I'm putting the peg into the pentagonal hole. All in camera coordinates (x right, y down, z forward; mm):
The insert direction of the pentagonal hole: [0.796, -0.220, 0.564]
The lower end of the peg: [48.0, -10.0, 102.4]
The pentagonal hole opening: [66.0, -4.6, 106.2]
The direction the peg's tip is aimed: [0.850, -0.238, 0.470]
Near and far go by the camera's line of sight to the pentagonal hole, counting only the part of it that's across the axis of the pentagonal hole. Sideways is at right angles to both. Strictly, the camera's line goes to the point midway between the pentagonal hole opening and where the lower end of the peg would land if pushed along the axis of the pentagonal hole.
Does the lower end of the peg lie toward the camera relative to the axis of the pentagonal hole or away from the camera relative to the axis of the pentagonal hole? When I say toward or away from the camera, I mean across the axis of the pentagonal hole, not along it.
Away
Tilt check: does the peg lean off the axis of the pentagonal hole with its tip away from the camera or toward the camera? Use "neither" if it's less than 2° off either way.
Toward
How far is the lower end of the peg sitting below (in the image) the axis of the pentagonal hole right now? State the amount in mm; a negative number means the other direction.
-10.8
